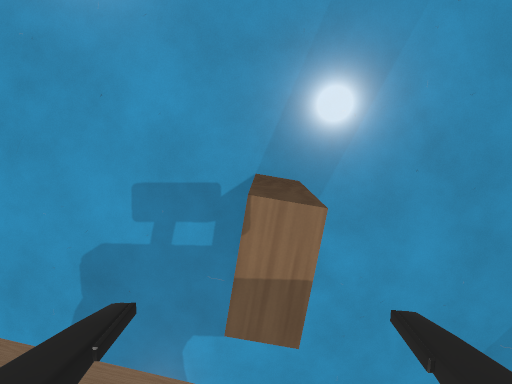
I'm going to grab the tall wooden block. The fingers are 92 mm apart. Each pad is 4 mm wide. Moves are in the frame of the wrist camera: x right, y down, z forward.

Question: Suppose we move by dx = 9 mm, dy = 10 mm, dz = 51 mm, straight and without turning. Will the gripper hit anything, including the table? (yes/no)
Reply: no

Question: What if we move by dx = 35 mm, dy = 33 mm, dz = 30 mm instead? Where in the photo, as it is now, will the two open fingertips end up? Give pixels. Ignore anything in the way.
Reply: [236, 354] and [436, 360]
